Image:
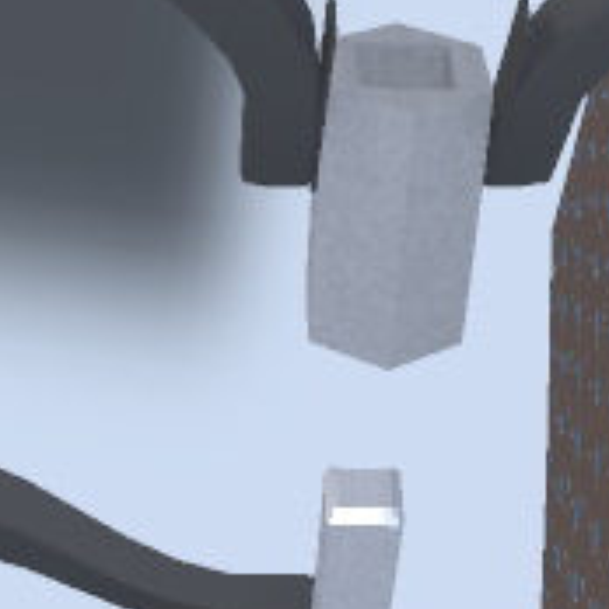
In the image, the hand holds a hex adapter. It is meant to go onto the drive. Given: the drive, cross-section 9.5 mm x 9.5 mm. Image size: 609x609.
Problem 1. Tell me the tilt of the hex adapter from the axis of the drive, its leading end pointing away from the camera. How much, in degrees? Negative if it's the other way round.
-4.2

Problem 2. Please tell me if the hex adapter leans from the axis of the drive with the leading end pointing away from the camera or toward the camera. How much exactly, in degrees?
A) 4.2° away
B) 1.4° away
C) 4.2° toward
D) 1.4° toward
C

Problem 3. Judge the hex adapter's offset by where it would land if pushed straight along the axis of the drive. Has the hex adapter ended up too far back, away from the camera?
Yes
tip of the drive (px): (364, 488)
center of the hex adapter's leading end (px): (382, 317)
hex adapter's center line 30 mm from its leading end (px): (403, 81)
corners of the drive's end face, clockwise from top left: (332, 464), (394, 465), (398, 512), (333, 511)
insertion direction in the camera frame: [0.01, 0.79, 0.61]
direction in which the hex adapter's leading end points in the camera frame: [0.01, 0.83, 0.55]

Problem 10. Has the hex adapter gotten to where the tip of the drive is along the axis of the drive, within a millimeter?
no
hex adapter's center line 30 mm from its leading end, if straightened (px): (404, 92)
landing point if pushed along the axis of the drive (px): (364, 478)
